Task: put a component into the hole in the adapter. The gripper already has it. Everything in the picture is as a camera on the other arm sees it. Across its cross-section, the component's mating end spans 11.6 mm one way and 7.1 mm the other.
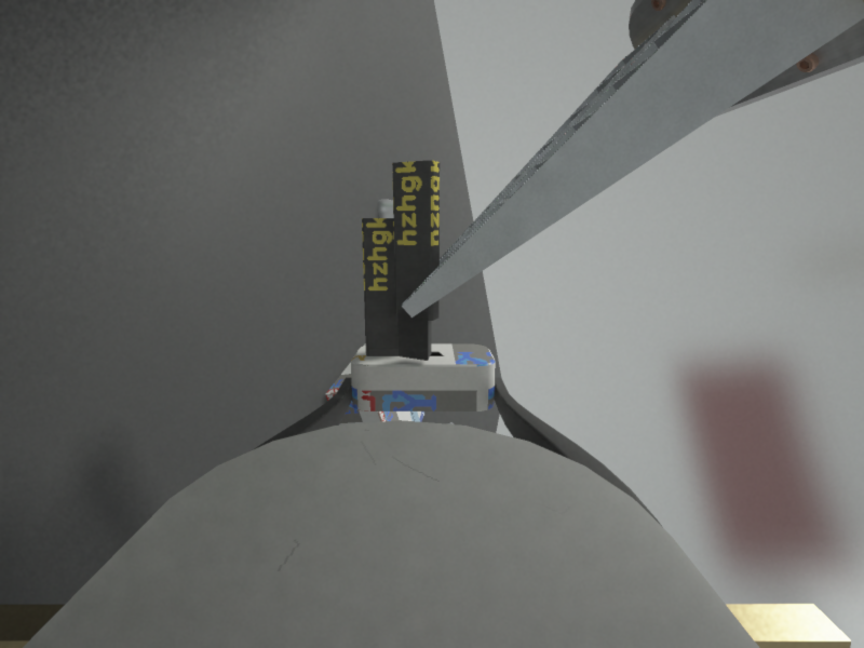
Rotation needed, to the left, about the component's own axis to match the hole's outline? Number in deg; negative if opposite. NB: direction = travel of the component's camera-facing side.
-24
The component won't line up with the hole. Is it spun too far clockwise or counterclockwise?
It's spun 24° too far clockwise.
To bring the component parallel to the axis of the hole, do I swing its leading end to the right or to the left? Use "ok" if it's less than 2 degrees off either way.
ok
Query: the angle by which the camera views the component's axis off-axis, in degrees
72 degrees
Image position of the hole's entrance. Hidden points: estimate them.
[429, 354]
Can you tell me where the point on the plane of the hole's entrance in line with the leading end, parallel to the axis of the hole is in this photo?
[417, 362]
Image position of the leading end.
[417, 356]
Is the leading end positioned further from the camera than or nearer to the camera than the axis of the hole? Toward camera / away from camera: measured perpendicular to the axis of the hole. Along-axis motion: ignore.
nearer
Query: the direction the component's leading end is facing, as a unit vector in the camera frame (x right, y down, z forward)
[0.00, 0.97, 0.24]
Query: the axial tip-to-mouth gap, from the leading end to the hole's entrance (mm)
2 mm
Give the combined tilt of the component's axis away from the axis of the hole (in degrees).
3 degrees
